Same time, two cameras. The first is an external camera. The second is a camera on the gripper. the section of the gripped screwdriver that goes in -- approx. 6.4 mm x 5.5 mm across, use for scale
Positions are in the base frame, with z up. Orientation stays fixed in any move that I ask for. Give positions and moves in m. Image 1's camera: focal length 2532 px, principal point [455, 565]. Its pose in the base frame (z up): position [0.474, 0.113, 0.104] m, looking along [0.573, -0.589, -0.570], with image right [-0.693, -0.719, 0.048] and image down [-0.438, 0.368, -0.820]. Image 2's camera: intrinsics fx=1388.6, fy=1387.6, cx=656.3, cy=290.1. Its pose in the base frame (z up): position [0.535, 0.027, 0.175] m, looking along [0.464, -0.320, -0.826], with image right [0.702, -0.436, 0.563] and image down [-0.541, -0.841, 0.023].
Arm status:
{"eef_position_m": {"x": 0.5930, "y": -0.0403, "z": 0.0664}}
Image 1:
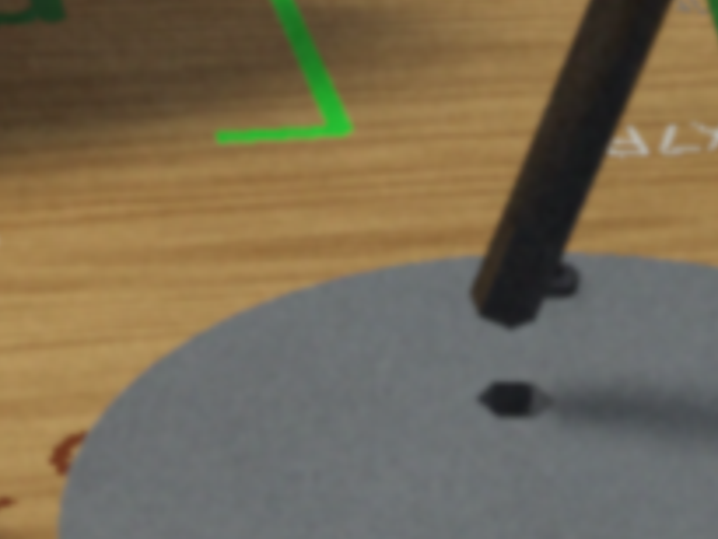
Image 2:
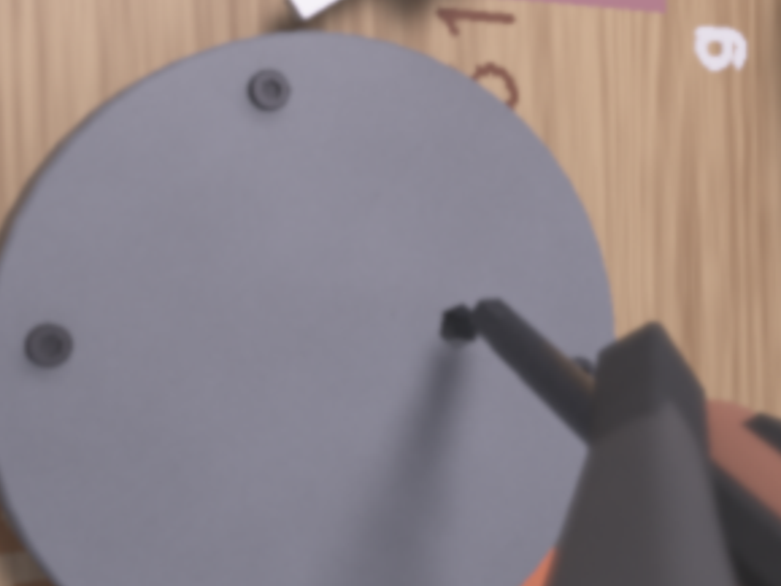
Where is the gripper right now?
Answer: {"x": 0.5930, "y": -0.0403, "z": 0.0664}
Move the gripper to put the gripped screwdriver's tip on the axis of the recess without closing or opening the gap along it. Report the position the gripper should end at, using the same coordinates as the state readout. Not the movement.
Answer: {"x": 0.5920, "y": -0.0419, "z": 0.0664}
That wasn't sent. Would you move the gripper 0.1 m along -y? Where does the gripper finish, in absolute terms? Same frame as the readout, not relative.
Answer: {"x": 0.5930, "y": -0.1403, "z": 0.0664}
